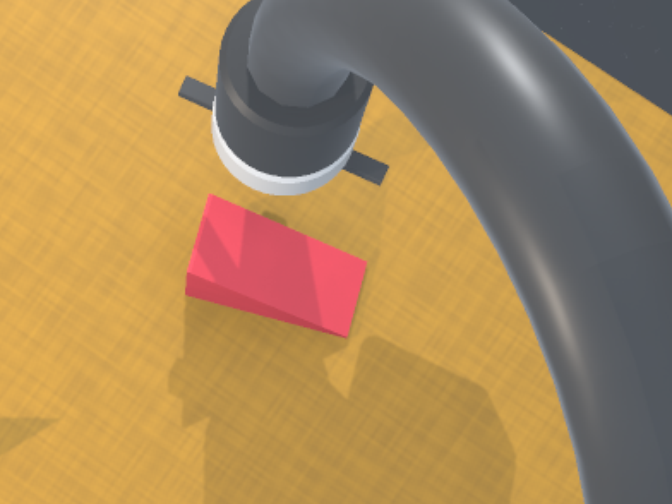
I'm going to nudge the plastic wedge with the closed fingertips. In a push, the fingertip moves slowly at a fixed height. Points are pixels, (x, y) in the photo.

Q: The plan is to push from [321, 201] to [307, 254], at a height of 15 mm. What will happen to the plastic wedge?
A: It slides, and turns clockwise by about 15° (seen from above).
